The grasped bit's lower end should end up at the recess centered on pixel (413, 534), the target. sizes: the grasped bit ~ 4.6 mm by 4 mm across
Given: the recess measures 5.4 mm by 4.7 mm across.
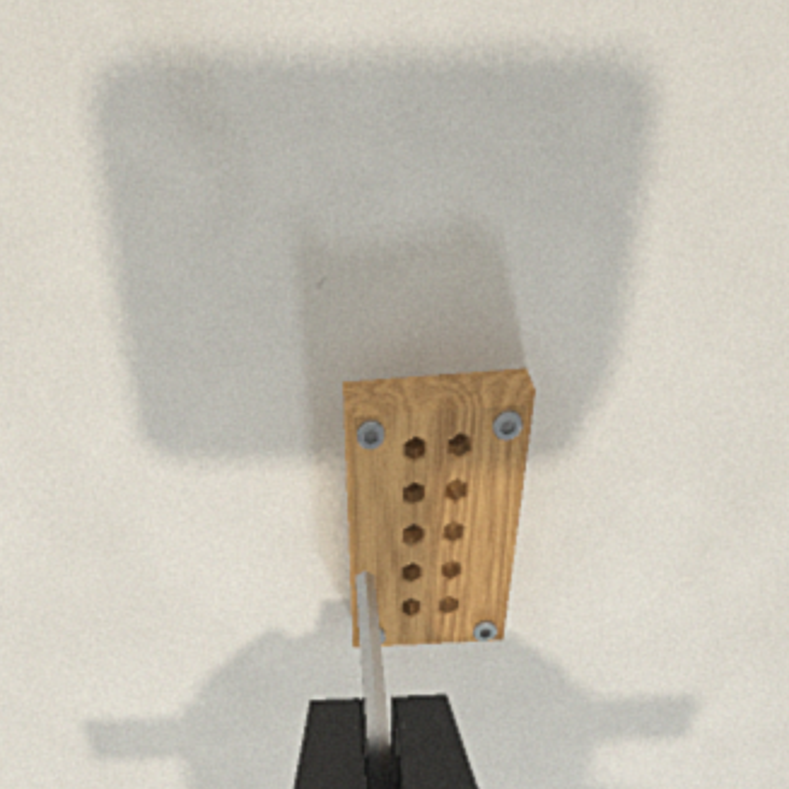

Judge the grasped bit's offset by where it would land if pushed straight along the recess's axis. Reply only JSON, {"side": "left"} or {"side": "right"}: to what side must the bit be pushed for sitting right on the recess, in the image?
{"side": "right"}
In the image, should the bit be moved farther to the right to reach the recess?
Yes
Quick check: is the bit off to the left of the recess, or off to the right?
It's off to the left.
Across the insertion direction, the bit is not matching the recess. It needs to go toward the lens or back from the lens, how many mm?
Back from the lens, 2.6 mm.
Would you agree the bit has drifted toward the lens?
Yes
